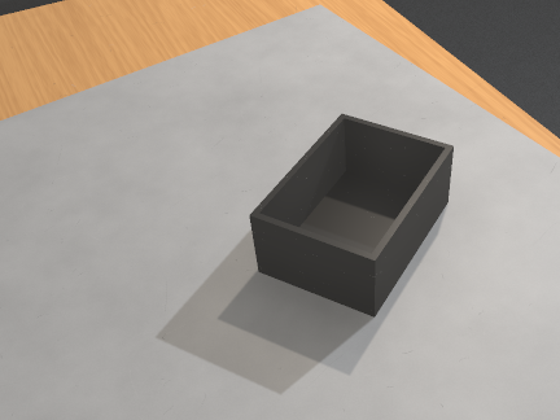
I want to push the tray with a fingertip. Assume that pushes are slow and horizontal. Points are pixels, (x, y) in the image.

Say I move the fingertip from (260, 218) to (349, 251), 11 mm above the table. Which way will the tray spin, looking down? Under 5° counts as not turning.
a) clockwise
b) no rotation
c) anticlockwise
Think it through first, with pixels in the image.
In the image, it goes mostly right.
The center of mass is at (357, 214). Projected to the push's height, it's at (357, 223).
The push's line passes below the center of mass.
Pushing right, below the center of mass, turns it counterclockwise.
Answer: c
